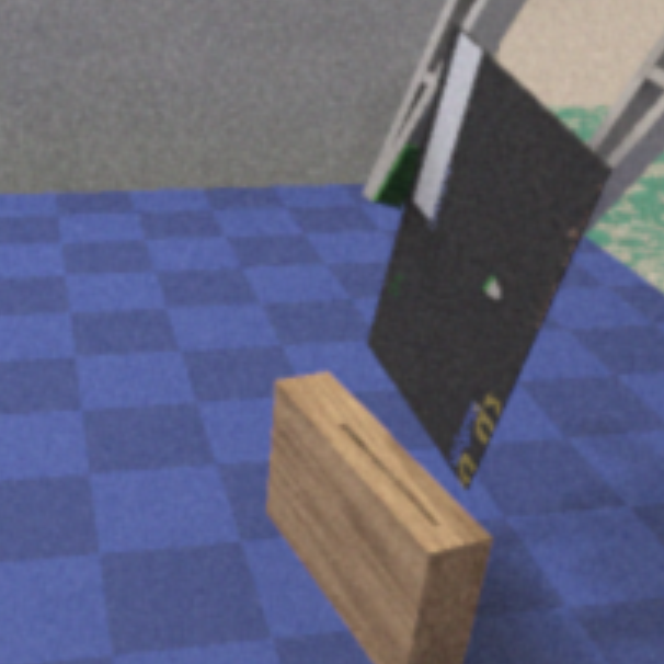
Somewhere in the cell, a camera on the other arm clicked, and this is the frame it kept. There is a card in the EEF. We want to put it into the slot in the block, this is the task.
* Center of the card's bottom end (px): (413, 412)
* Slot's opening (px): (386, 471)
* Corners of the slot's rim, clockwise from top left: (338, 424), (345, 423), (441, 525), (433, 527)
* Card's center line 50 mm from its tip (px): (470, 249)
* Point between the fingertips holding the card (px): (439, 247)
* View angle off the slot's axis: 57°
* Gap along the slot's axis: 28.7 mm
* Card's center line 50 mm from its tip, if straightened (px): (445, 220)
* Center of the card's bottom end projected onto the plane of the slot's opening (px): (398, 503)
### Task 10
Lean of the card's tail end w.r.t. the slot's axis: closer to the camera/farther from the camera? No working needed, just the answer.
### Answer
Closer
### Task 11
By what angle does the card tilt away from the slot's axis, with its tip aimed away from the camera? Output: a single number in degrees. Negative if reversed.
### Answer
14
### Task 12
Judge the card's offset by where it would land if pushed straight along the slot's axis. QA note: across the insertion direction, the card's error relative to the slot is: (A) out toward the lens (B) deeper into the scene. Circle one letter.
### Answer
A
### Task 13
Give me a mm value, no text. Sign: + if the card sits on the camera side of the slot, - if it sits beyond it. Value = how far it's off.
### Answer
15.5
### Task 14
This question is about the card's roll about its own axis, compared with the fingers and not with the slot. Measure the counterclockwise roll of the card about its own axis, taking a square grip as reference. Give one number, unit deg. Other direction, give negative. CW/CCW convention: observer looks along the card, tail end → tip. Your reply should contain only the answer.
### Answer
-14
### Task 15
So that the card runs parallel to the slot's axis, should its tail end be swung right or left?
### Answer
Left
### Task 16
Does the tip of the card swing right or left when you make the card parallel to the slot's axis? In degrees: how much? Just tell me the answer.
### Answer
Right, 7°
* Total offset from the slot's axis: 16.2 mm
